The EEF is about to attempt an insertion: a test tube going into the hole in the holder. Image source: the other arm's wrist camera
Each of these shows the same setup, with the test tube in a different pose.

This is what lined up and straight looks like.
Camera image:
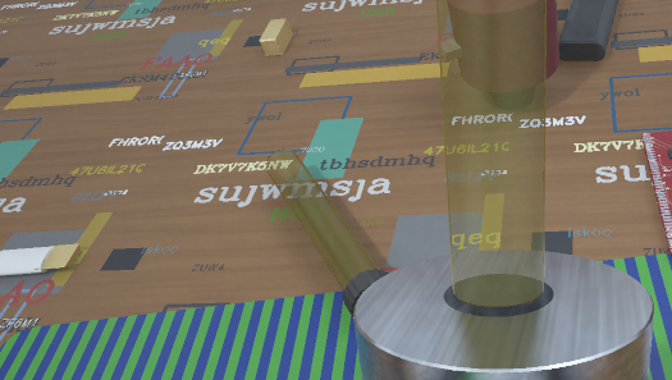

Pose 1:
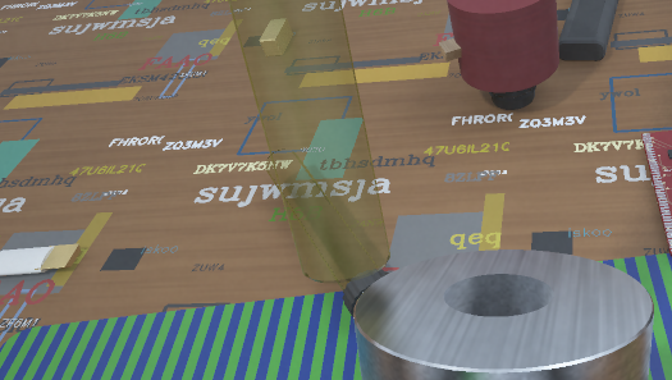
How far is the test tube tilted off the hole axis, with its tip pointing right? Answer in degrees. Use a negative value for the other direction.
5
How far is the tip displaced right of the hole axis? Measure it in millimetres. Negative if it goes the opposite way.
-29
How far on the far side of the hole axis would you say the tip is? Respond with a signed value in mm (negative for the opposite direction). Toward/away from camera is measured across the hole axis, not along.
12

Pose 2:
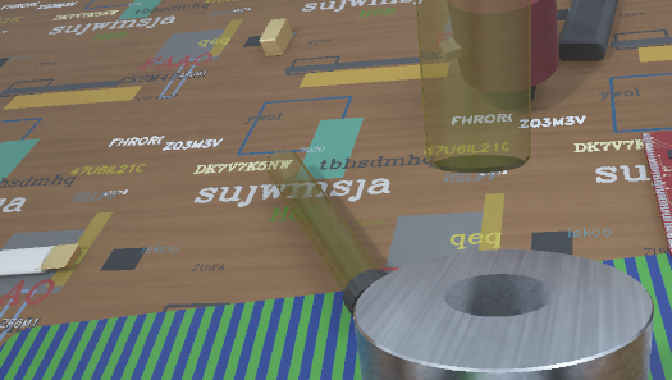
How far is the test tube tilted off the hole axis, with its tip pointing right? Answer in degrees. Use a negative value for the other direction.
0
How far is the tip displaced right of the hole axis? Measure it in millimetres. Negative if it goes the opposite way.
-3
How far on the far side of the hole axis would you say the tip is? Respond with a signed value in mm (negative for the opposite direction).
-4

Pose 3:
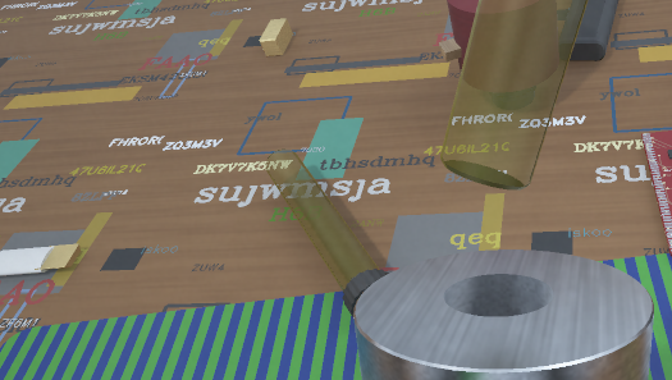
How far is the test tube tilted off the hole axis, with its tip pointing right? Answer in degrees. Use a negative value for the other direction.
-18
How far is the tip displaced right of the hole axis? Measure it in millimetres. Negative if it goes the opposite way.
-2
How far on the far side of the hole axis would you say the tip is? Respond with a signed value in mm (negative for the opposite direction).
6

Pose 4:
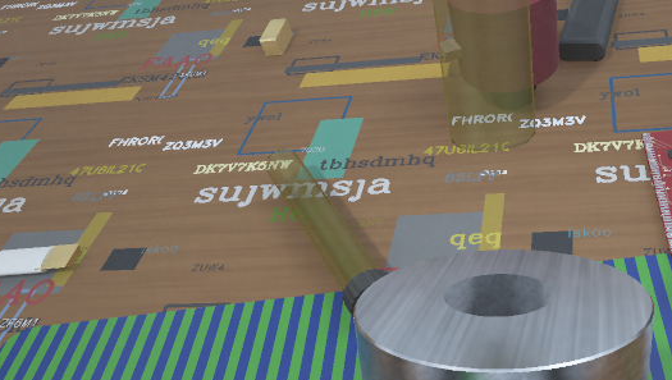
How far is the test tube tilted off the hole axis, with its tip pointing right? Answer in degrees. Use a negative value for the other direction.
4
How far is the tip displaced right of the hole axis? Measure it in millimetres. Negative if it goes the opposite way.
0
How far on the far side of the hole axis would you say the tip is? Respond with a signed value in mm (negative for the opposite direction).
20

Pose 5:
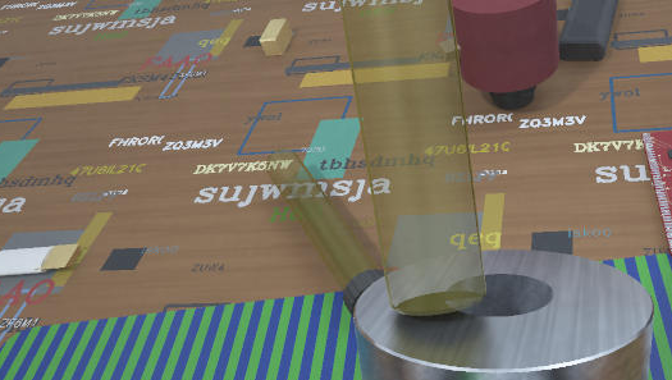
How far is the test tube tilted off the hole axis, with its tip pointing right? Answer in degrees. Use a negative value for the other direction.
4
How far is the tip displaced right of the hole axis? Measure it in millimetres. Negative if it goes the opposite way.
-11
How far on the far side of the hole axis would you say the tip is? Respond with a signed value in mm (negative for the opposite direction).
-6
